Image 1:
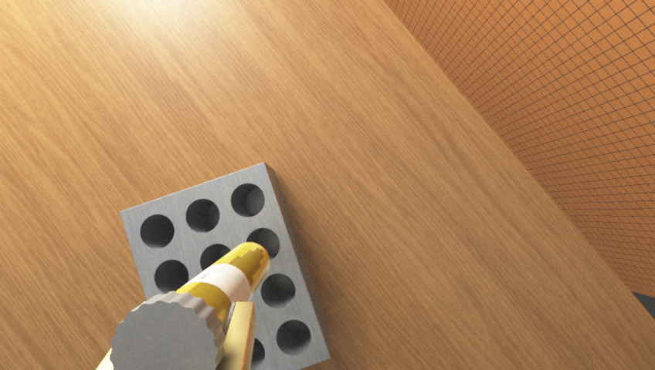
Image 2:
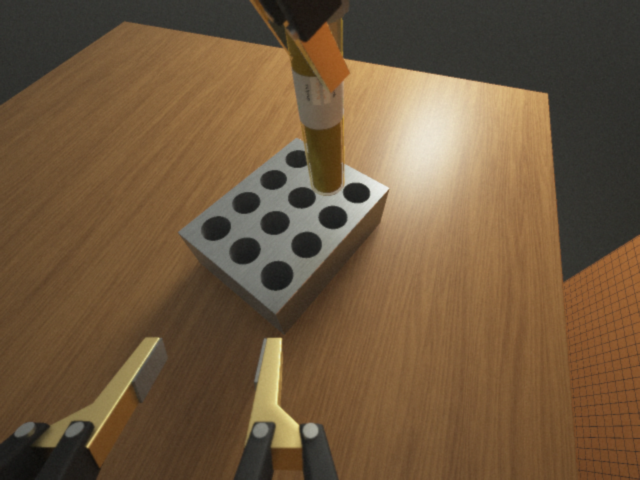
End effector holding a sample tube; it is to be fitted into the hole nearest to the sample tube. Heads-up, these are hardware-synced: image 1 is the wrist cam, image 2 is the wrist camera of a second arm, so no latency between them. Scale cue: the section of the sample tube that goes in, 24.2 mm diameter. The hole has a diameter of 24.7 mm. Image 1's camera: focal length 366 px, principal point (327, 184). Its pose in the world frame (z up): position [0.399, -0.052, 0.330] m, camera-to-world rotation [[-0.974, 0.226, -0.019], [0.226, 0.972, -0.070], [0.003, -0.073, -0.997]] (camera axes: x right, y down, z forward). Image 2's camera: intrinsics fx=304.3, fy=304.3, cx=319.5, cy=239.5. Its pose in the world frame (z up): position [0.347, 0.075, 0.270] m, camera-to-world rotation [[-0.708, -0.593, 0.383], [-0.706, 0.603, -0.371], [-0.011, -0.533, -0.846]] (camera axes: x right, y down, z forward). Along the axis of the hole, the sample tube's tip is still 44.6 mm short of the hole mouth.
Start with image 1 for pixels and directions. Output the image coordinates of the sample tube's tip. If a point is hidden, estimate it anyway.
(250, 262)
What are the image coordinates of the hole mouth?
(262, 245)
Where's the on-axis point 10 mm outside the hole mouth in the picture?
(260, 246)
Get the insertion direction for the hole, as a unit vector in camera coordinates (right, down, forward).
[0.00, 0.07, 1.00]
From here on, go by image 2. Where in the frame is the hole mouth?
(332, 217)
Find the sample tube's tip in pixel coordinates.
(327, 183)
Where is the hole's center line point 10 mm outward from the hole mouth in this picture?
(333, 209)
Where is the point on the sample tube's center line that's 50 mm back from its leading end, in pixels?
(322, 125)
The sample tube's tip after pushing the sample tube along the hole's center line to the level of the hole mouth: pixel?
(327, 220)
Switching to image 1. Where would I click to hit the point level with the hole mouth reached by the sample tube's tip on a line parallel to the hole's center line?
(262, 253)
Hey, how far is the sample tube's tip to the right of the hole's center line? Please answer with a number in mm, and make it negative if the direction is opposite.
0.2
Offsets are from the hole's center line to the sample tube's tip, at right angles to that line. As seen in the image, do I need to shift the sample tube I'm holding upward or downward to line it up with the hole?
upward
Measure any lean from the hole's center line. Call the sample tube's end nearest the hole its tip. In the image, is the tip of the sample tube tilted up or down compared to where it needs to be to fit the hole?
up
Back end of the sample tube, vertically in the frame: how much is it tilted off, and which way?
5°, down
